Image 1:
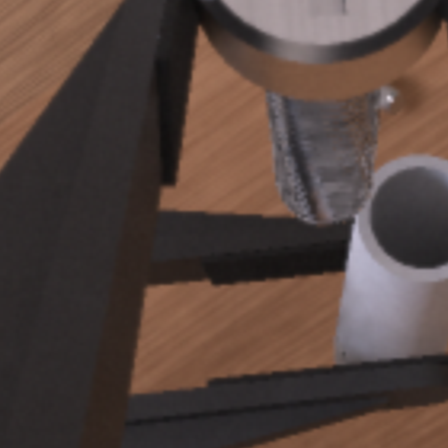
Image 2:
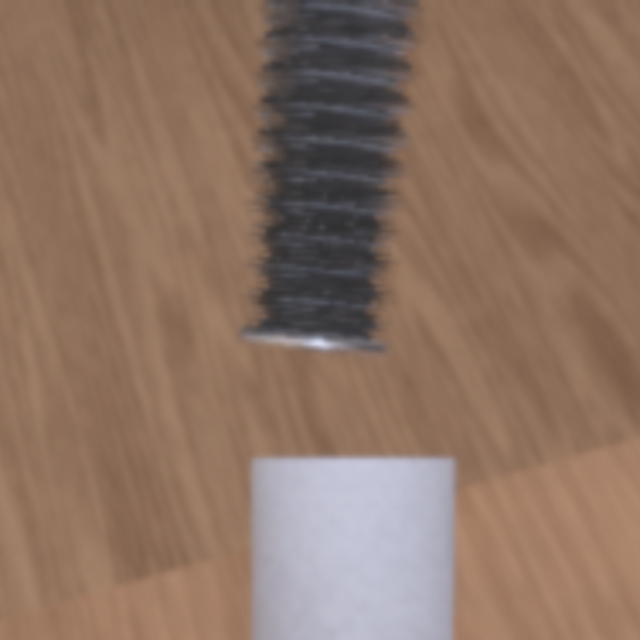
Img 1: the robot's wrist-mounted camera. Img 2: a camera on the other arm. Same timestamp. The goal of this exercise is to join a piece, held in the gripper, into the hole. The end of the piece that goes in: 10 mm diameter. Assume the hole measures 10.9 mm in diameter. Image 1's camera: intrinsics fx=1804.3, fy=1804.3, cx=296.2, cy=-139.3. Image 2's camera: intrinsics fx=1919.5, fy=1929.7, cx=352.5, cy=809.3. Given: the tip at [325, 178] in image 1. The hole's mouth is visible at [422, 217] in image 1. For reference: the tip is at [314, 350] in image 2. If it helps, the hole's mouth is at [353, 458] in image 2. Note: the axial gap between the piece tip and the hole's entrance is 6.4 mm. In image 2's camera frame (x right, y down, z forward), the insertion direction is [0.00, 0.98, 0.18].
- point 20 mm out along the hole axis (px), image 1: [442, 143]
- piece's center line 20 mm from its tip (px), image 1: [323, 117]
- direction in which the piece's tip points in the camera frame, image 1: [0.02, 0.43, 0.90]
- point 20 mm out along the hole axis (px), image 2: [353, 142]
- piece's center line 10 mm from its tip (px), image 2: [328, 177]
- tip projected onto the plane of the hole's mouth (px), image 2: [314, 458]
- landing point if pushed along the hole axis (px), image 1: [322, 201]

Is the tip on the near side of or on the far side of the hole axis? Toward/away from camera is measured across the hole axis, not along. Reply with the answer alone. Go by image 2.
near side

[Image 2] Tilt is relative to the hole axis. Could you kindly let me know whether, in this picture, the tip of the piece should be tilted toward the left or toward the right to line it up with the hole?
The tip should be tilted toward the right.

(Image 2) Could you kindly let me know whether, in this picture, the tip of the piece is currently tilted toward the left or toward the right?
The tip is tilted toward the left.

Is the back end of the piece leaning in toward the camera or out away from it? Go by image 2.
toward

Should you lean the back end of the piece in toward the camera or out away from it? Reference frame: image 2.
away

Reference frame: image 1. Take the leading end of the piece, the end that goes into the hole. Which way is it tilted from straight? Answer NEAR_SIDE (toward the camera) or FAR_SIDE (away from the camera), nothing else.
FAR_SIDE
